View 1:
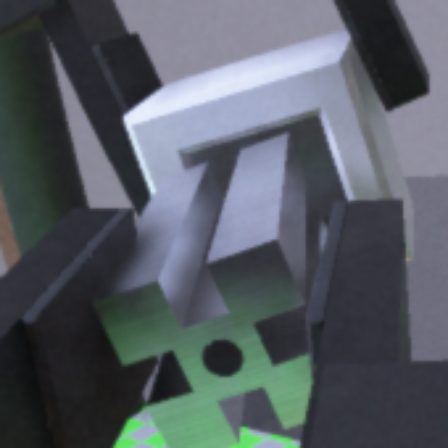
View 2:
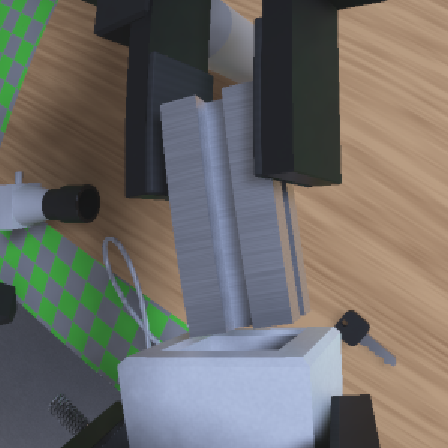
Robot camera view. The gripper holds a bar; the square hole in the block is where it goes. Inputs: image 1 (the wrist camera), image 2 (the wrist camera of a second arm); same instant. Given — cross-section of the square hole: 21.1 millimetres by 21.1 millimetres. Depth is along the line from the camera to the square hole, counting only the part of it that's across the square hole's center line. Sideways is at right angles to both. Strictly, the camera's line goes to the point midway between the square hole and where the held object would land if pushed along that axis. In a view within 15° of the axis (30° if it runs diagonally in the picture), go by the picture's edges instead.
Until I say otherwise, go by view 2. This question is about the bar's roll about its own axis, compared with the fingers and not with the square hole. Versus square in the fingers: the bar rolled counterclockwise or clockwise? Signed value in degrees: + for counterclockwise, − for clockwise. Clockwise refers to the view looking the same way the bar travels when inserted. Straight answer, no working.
16.5

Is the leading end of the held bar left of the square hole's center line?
no

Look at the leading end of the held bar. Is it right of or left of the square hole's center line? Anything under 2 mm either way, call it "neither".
right

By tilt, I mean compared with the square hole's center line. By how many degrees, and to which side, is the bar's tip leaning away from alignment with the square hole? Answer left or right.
5.9 degrees, right

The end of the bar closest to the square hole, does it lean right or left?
It leans right.

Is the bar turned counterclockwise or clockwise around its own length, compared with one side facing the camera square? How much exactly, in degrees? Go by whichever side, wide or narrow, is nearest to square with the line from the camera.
16.6 degrees clockwise

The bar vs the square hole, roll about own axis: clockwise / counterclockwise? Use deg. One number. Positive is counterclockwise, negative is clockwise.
2.4

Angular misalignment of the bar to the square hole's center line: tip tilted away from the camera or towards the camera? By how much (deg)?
2.7 degrees towards

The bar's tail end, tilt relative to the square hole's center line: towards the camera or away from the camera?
away

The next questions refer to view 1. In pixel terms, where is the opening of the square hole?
(274, 201)

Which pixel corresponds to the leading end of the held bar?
(249, 217)

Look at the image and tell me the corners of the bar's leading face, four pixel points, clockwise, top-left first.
(162, 178), (288, 132), (336, 254), (214, 296)

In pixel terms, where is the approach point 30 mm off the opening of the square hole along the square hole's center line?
(237, 282)

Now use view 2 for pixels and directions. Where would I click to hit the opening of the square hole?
(237, 338)

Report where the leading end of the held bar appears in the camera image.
(254, 323)

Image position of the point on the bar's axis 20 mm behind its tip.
(239, 224)

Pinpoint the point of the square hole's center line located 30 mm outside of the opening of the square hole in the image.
(230, 189)

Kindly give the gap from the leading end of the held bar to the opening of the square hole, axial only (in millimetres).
3.0

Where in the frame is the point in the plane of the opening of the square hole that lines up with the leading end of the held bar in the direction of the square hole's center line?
(255, 338)

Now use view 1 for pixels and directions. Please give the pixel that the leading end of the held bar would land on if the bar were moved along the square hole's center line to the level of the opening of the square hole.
(253, 210)

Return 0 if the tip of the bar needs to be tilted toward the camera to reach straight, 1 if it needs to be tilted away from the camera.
0

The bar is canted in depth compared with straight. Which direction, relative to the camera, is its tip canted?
Away from the camera

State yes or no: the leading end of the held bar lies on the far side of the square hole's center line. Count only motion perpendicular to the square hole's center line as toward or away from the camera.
yes

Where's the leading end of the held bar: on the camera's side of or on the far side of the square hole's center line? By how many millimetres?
2.9 mm to the far side
